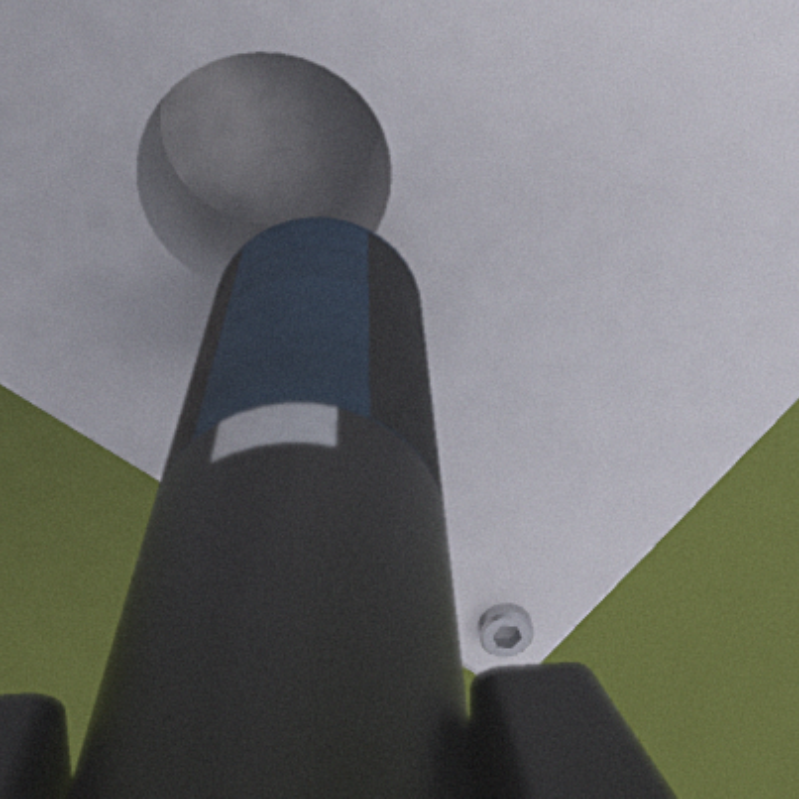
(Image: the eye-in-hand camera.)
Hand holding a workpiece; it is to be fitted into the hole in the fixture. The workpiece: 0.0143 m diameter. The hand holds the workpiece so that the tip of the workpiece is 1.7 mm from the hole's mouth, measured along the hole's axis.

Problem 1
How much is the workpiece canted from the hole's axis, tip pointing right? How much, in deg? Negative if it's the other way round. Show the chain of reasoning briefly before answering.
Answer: Tip at [318, 311]
30 mm back along its center line: [294, 591]
If it were straight, that would be at [326, 590]
The difference has a component of 32.0 px left
At about 22.23 px/mm, that's 32.0 / 22.23 = 1.4 mm
Its back end leans asin(1.4 / 30) = 3° that way, so its tip points right
=> 3
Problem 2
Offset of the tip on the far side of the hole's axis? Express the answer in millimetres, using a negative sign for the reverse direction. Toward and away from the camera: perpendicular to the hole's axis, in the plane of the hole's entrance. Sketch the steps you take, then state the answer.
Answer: Tip at [318, 311], hole at [265, 176]
Gap along the axis ≈ 1.7 mm
Pushed straight in, it lands at [318, 301]
Its miss has a component of 123.5 px farther from the camera
Scale that way ≈ 13.46 px/mm
Offset = 123.5 / 13.46 = 9.2 mm
=> 9.2
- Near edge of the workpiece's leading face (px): [322, 215]
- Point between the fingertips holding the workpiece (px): [272, 746]
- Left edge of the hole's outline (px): [136, 173]
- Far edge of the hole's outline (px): [263, 292]
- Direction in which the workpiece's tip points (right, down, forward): [-0.05, -0.33, 0.94]
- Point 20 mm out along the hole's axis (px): [253, 297]
